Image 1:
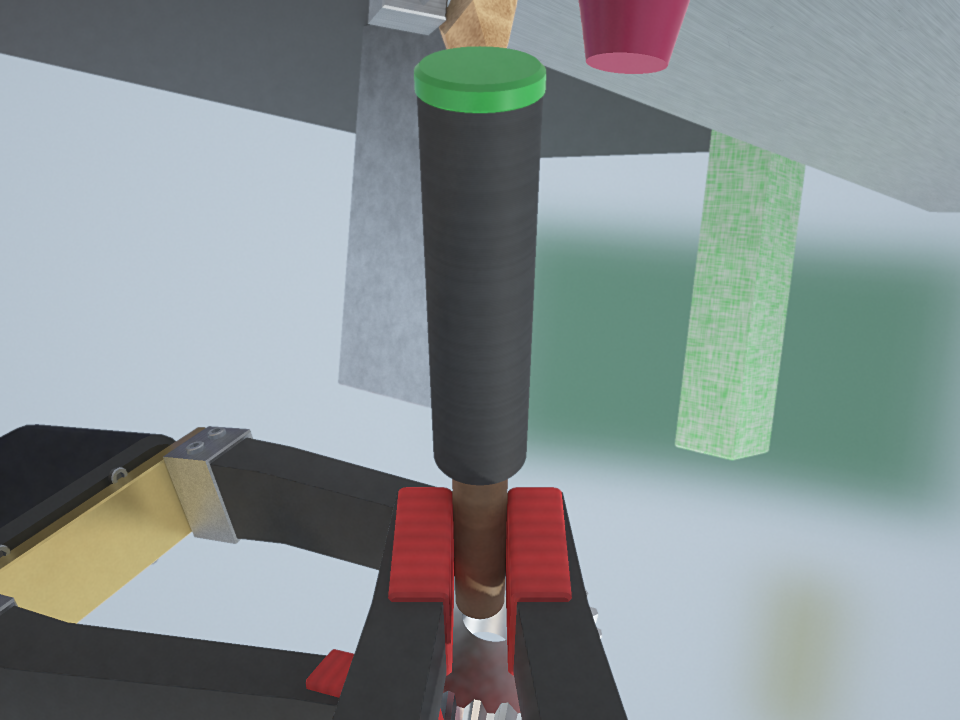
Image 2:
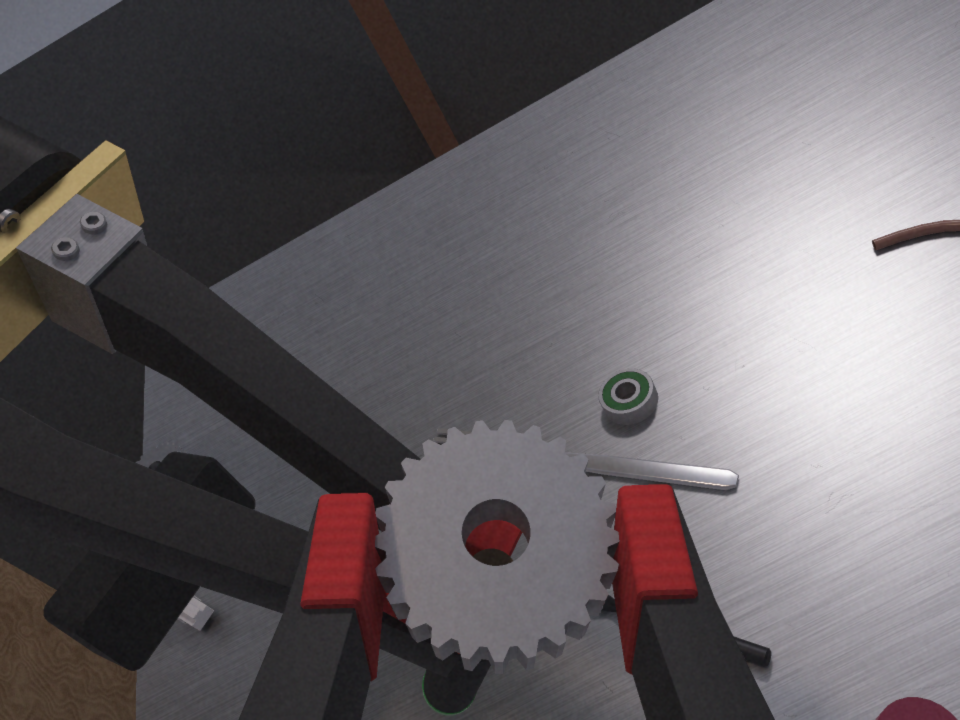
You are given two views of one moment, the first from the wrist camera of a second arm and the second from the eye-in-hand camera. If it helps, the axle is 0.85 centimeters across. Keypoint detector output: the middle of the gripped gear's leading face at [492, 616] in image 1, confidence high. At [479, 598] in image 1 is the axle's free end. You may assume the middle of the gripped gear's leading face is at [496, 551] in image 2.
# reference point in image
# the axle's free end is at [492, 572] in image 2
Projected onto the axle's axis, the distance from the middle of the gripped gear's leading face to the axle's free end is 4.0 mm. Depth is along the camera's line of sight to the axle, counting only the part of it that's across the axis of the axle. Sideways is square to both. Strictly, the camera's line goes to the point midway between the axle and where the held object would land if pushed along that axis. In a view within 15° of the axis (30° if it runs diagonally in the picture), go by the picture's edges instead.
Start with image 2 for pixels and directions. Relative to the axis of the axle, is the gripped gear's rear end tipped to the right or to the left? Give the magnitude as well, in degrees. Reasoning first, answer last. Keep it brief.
Leading end at [496, 551]
10 mm back along its center line: [496, 532]
If it were straight, that would be at [504, 528]
The difference has a component of 7.1 px to the left
At about 6.45 px/mm, that's 7.1 / 6.45 = 1.1 mm
Its rear end leans asin(1.1 / 10) = 6° that way, so its leading end points to the right
=> Left, 6°

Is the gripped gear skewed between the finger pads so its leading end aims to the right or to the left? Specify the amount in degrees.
0°

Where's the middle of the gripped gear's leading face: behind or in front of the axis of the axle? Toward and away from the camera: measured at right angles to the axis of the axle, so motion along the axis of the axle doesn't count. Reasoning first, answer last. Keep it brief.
Image 2: leading end at [496, 551], axle at [492, 572]
Image 1: leading end at [492, 616], axle at [479, 598]
Let g be the gap along the axis, d the offset away from image 2's camera, and s the offset to the right in image 2
s ≈ -0.6 mm
In image 2 it looks 3.5 mm out along the axis: 0.34 g + 0.94 d + 0.01 s = 3.5
In image 1 it looks 3.1 mm out along the axis: 0.6 g + 0.08 d - 0.79 s = 3.1
Solving: g = 4.1 mm, d = 2.3 mm
=> Behind

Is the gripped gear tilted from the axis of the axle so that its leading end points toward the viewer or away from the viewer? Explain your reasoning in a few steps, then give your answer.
Leading end at [496, 551]
10 mm back along its center line: [496, 532]
If it were straight, that would be at [504, 528]
The difference has a component of 5.9 px toward the viewer
At about 6.02 px/mm, that's 5.9 / 6.02 = 1.0 mm
Its rear end leans asin(1.0 / 10) = 6° that way, so its leading end points away from the viewer
=> Away

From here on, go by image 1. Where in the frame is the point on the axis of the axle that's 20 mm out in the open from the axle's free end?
[479, 665]

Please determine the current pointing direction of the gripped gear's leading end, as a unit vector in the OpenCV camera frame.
[0.11, -0.85, -0.51]

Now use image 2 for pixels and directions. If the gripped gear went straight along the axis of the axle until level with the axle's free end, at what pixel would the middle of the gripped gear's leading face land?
[493, 559]

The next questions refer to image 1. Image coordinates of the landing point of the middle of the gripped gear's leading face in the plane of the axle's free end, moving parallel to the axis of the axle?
[492, 602]
